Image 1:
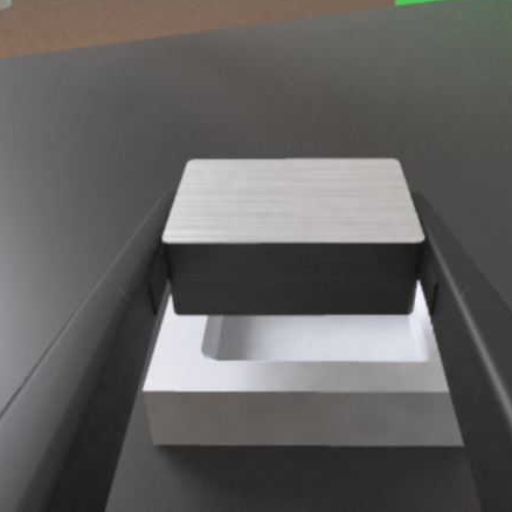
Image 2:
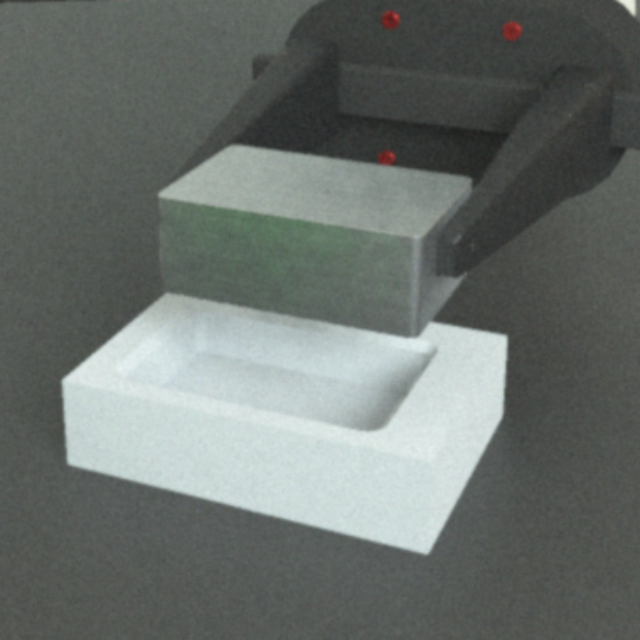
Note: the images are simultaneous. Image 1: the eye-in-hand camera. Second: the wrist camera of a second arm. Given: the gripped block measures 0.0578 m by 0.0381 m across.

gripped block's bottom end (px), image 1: (293, 265)
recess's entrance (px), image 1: (317, 304)
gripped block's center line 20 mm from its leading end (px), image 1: (293, 201)
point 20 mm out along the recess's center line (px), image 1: (318, 248)
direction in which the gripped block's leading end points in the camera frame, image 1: [0.00, 0.85, 0.53]
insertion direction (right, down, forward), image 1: [0.00, 0.86, 0.51]
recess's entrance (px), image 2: (278, 359)
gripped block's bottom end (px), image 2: (315, 281)
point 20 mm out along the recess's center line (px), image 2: (277, 276)
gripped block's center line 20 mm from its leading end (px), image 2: (317, 194)
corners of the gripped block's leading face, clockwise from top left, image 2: (156, 291), (231, 231), (468, 271), (416, 340)
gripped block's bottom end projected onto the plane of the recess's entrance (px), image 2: (315, 355)
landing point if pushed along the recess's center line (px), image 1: (293, 316)
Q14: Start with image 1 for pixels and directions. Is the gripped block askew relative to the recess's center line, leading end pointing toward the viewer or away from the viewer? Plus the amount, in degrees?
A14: away, 1.0 deg
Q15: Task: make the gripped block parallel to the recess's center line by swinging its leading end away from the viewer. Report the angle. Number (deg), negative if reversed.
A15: -1.0
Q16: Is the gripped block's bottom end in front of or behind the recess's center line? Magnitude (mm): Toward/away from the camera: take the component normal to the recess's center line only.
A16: in front, 4.9 mm
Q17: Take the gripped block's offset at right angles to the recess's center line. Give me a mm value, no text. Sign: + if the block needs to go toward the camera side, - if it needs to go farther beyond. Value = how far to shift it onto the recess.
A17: -4.9
